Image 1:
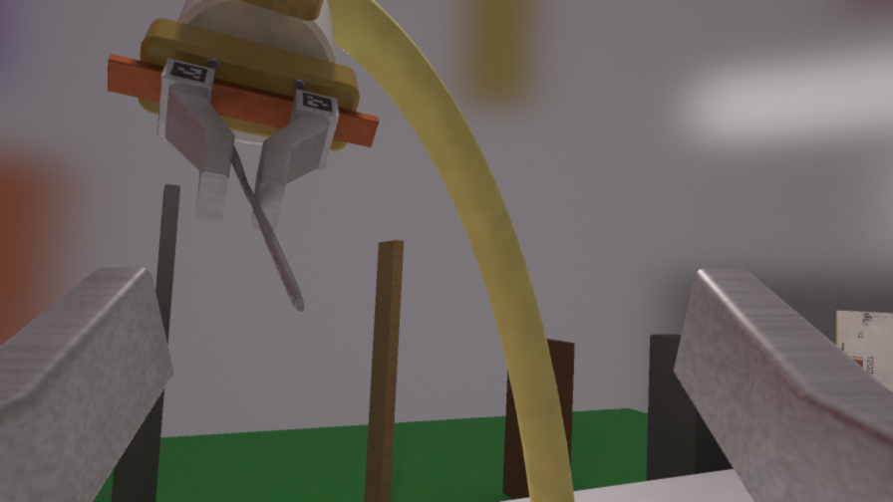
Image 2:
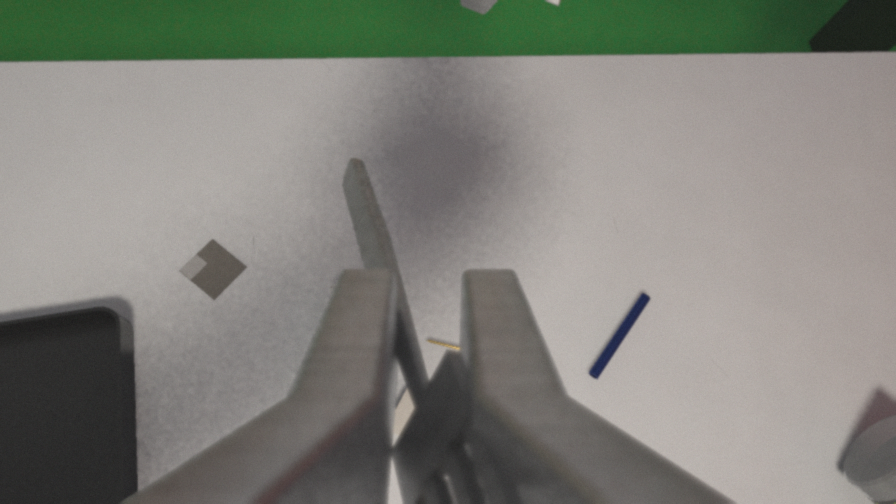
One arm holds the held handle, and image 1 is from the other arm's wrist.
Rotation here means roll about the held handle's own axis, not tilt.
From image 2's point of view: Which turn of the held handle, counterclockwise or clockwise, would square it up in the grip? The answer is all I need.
Counterclockwise
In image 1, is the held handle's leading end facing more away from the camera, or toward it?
Toward
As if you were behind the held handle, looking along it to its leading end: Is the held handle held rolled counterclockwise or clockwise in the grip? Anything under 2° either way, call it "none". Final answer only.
Clockwise
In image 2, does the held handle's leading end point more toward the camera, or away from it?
Away
